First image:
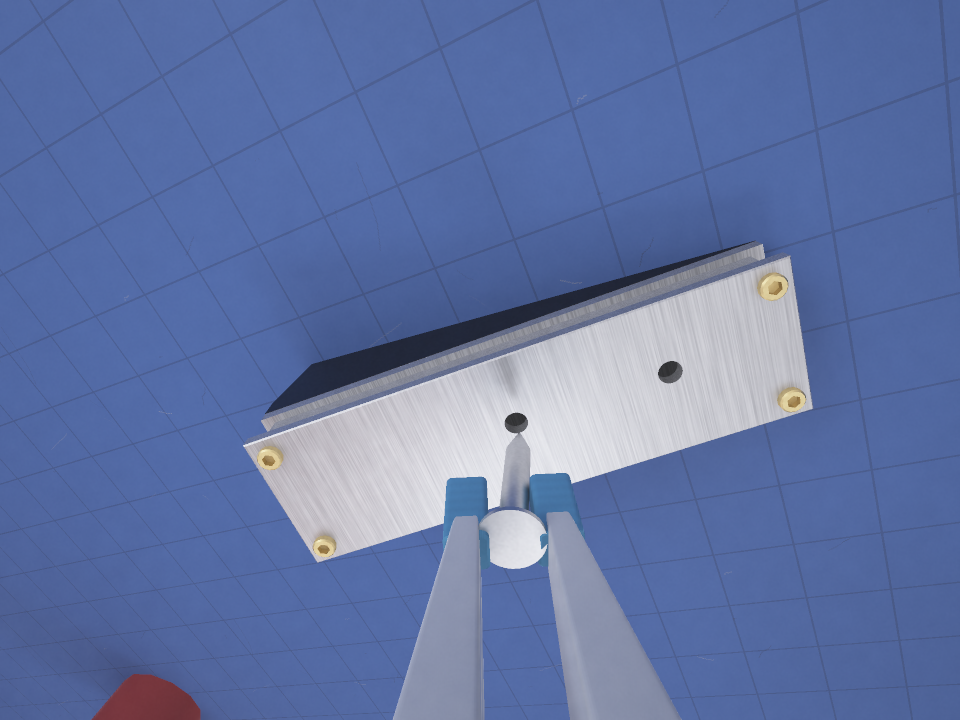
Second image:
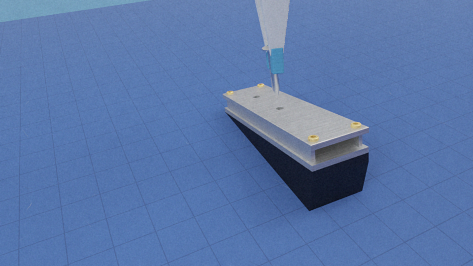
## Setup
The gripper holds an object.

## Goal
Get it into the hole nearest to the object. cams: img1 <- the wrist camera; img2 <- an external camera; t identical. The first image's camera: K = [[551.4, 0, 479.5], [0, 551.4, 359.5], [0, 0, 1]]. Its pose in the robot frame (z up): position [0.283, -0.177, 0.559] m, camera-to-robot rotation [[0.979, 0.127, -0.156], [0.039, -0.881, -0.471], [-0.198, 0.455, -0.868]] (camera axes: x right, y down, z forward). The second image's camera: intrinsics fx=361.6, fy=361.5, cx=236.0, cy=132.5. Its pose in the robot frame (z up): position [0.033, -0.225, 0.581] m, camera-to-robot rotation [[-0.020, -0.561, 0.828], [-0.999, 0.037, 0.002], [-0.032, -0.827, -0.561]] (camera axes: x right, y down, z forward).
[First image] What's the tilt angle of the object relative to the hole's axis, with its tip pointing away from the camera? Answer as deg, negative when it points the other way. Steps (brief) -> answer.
If it were straight, the object would be seen about 31° from end-on
It's seen about 28° from end-on
Its rear end leans 31 - 28 = 3° closer to the camera, so its tip points farther from the camera
So: 3
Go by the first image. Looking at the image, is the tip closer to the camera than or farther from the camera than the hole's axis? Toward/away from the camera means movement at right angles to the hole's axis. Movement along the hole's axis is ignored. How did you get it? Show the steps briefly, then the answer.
The first image: tip at (519, 434), hole at (516, 423)
The second image: tip at (277, 98), hole at (279, 108)
Let g be the gap along the axis, d the offset away from the first image's camera, and s the offset to the right in the first image
s ≈ 0.4 mm
In the first image it looks 2.8 mm out along the axis: 0.5 g + 0.87 d = 2.8
In the second image it looks 7.5 mm out along the axis: 0.95 g + 0.09 d + 0.31 s = 7.5
Solving: g = 7.9 mm, d = -1.3 mm
So: closer
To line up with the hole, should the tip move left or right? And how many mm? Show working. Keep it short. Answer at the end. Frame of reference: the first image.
Tip at (519, 434), hole at (516, 423)
Gap along the axis ≈ 7.9 mm
Pushed straight in, it lands at (517, 418)
Its miss has a component of 1.5 px right
Scale that way ≈ 3.87 px/mm
Offset = 1.5 / 3.87 = 0.4 mm
So: 0.4 mm left
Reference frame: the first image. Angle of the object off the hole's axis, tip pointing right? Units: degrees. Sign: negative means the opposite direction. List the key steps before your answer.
Tip at (519, 434)
30 mm back along its center line: (514, 506)
If it were straight, that would be at (531, 513)
The difference has a component of 16.0 px left
At about 5.14 px/mm, that's 16.0 / 5.14 = 3.1 mm
Its rear end leans asin(3.1 / 30) = 6° that way, so its tip points right
So: 6
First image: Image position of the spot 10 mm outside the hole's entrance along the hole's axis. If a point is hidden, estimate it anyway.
(519, 443)
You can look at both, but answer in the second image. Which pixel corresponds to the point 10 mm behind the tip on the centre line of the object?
(275, 86)
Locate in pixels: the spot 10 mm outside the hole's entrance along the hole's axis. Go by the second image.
(278, 95)
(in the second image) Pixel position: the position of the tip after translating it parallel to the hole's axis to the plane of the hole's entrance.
(278, 108)
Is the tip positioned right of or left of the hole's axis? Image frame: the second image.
left
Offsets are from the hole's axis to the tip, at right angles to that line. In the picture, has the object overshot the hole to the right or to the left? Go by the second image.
It has overshot to the left.
